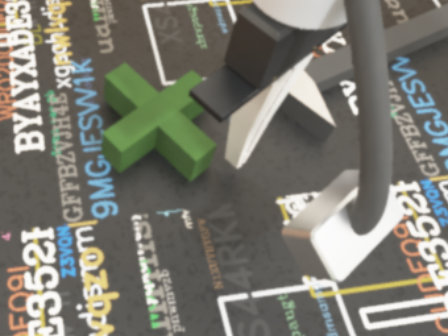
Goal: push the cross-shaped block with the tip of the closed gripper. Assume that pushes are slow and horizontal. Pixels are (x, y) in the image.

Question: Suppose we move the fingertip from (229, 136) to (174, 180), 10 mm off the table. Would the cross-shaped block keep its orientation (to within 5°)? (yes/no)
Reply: no

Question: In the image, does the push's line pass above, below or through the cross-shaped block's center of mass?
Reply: Below it

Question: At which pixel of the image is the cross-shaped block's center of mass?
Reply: (156, 120)
